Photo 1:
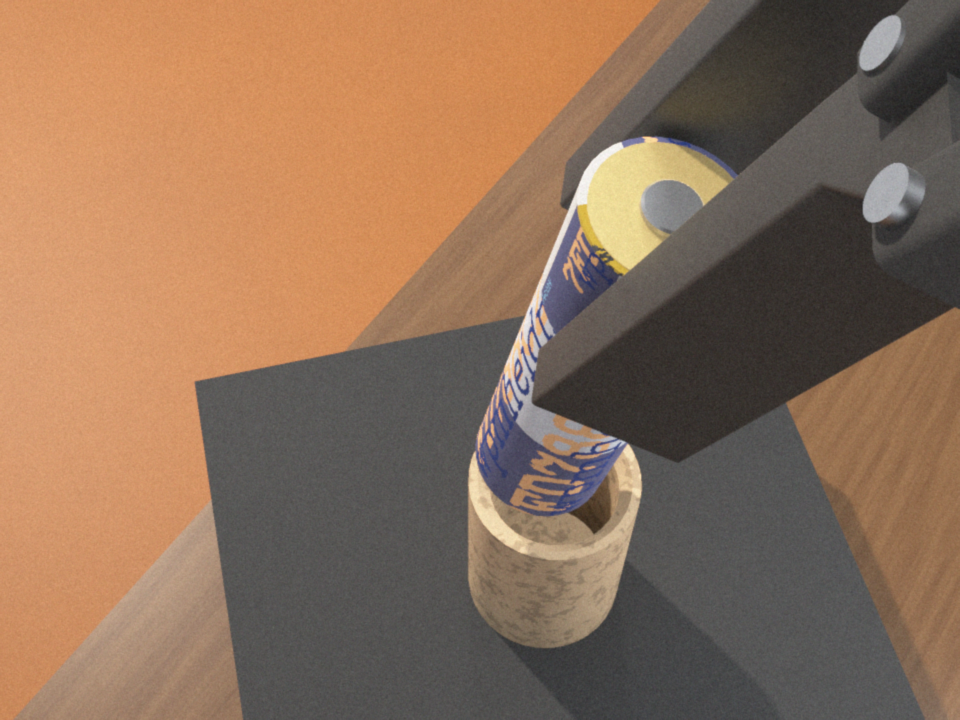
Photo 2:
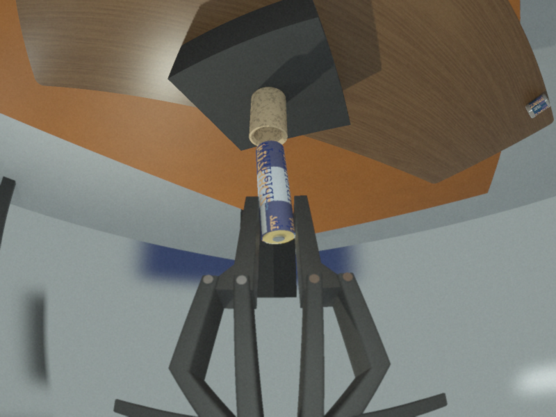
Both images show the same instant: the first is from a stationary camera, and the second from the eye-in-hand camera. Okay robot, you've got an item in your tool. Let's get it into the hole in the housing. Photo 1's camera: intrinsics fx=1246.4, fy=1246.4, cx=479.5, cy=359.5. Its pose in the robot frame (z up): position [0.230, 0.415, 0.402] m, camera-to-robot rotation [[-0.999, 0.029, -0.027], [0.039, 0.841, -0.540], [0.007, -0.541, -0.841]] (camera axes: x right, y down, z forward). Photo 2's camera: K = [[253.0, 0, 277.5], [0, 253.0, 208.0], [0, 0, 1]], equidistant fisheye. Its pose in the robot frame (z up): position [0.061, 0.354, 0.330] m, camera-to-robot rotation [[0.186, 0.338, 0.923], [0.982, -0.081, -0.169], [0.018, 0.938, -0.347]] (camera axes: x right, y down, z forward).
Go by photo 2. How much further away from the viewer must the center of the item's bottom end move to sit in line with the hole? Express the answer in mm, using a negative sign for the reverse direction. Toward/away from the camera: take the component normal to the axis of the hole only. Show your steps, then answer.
Photo 2: tip at (269, 150), hole at (268, 137)
Photo 1: tip at (539, 454), hole at (554, 479)
Let g be the gap along the axis, d the offset away from photo 2's camera, and s the offset to the right in photo 2
s ≈ 1.1 mm
In photo 2 it looks 9.6 mm out along the axis: 0.8 g + 0.59 d = 9.6
In photo 1 it looks -2.9 mm across the axis (right is positive): -1.0 d - 0.03 s = -2.9
Solving: g = 9.9 mm, d = 2.9 mm
Answer: -2.9

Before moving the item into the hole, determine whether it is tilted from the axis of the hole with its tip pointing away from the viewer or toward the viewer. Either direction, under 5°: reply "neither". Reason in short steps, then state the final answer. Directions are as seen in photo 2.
If it were straight, the item would be seen about 56° from end-on
It's seen about 47° from end-on
Its back end leans 56 - 47 = 9° toward the viewer, so its tip points away from the viewer
Answer: Away

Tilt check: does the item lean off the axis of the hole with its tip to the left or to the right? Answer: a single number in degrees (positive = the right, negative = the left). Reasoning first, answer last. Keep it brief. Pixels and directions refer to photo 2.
Tip at (269, 150)
50 mm back along its center line: (275, 208)
If it were straight, that would be at (270, 214)
The difference has a component of 5.2 px to the right
At about 1.55 px/mm, that's 5.2 / 1.55 = 3.4 mm
Its back end leans asin(3.4 / 50) = 4° that way, so its tip points to the left
Answer: -4
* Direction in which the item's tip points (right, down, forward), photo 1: [-0.16, 0.45, 0.88]
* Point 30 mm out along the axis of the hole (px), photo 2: (268, 172)
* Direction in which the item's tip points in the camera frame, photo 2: [-0.09, -0.86, 0.50]
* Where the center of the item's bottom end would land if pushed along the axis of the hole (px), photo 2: (269, 139)
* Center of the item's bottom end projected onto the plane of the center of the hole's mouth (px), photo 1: (537, 483)
